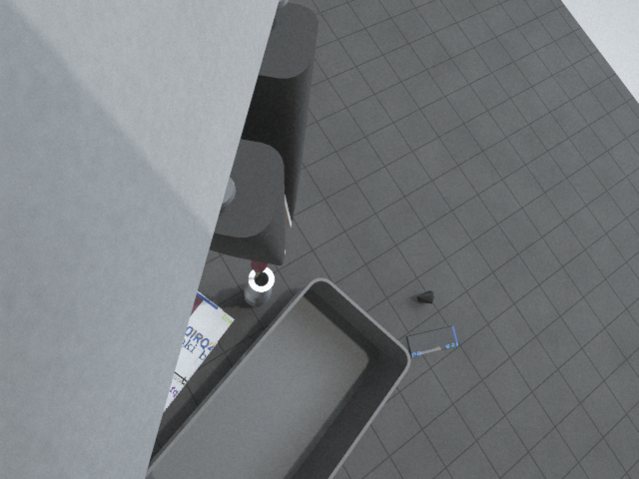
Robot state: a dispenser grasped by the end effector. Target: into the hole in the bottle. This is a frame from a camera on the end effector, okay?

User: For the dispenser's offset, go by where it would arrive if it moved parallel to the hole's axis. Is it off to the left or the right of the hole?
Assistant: left
